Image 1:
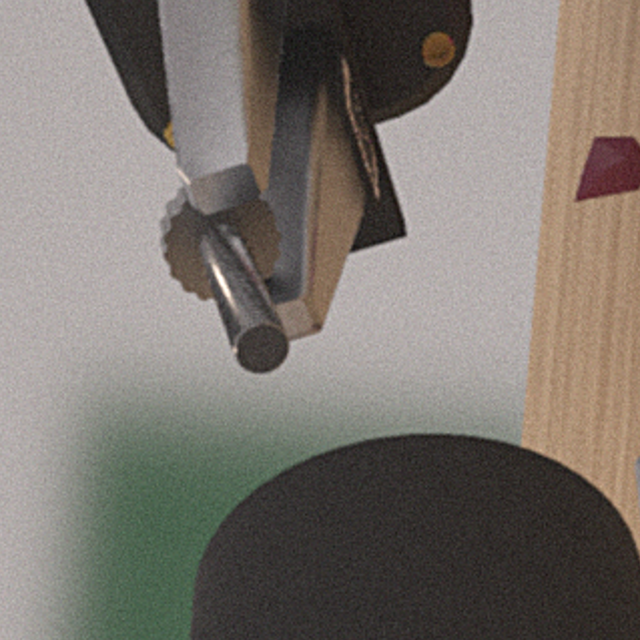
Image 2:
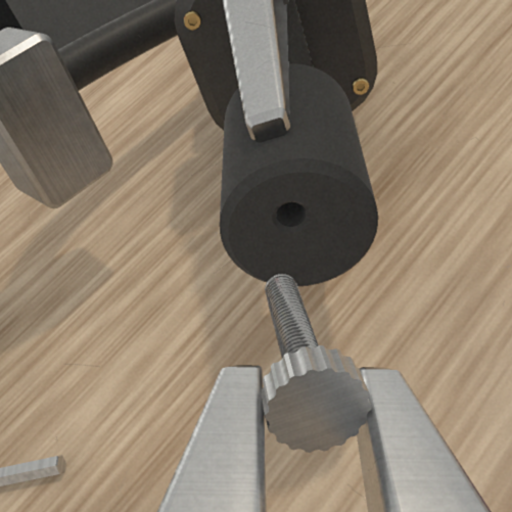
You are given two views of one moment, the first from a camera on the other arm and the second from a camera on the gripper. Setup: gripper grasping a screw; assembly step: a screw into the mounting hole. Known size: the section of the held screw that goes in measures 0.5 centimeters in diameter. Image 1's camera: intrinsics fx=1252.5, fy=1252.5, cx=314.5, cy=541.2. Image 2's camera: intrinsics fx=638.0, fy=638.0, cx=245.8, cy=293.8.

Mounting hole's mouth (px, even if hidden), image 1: (354, 585)
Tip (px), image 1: (262, 349)
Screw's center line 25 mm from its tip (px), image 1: (221, 244)
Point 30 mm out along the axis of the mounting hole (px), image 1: (343, 340)
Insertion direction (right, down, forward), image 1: [0.01, 0.69, -0.73]
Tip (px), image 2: (280, 287)
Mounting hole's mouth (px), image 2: (291, 217)
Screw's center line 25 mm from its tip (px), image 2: (312, 391)
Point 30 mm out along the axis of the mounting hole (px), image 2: (301, 332)
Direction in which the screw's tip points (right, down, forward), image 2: [-0.10, -0.49, 0.86]
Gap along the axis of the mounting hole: 26.8 mm
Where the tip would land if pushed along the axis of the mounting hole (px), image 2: (274, 188)
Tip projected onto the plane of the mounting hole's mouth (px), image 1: (253, 572)
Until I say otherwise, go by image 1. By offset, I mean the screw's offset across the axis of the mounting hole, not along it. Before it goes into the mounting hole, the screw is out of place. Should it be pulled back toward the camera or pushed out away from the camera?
Pushed out
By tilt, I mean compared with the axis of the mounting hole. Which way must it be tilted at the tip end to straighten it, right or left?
left
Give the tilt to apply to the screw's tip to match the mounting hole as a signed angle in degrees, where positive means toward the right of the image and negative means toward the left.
-11°
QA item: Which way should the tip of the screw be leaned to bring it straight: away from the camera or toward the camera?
The tip should be leaned 9° away from the camera.
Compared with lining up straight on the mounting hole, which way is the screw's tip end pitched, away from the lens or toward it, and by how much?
Toward the lens, 9°
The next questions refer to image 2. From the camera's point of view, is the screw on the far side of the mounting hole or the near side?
The near side
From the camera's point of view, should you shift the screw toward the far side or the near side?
The far side
